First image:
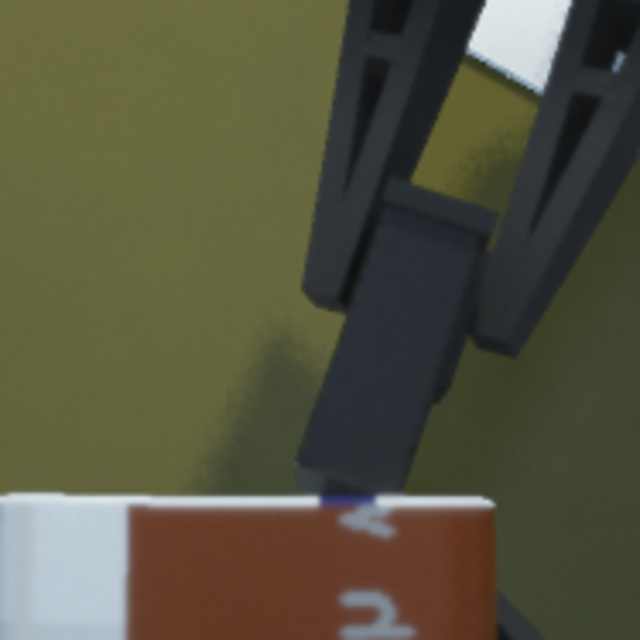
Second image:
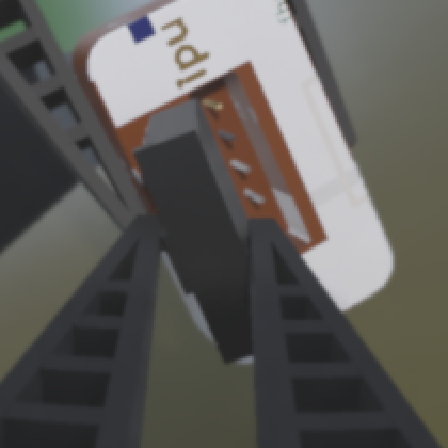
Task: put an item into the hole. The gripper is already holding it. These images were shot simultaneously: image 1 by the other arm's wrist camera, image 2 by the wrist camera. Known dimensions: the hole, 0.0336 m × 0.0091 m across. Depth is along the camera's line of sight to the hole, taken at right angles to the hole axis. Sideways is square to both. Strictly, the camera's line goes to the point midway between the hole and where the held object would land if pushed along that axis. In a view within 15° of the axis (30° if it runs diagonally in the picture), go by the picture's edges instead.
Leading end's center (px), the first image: [341, 493]
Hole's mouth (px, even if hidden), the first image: [242, 518]
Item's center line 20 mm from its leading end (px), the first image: [416, 278]
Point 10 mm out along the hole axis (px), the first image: [243, 403]
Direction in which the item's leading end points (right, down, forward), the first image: [-0.34, 0.91, -0.23]
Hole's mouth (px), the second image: [251, 171]
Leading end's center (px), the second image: [211, 198]
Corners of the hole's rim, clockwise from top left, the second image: [186, 93], [234, 68], [311, 242], [266, 268]
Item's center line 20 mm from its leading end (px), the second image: [210, 244]
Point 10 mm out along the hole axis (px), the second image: [274, 182]
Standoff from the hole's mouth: 0.002 m
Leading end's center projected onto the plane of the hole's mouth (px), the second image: [207, 195]
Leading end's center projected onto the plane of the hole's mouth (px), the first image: [341, 518]

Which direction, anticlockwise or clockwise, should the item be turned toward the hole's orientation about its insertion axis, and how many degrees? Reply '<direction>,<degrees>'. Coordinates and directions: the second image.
anticlockwise,2

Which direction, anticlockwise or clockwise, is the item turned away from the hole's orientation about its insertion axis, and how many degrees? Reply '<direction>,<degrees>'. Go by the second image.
clockwise,2

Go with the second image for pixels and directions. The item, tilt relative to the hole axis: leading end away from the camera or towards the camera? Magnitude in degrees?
Away, 12°

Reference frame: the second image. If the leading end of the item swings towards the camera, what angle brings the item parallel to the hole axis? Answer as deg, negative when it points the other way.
12

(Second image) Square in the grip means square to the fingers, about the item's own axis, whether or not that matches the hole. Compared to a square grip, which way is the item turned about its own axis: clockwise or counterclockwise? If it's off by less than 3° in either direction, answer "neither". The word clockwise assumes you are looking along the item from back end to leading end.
Counterclockwise

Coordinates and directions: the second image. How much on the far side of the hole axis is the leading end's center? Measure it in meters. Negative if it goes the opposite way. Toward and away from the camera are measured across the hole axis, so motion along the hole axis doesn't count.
-0.005

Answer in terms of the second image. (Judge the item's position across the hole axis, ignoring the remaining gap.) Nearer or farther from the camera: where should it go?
farther
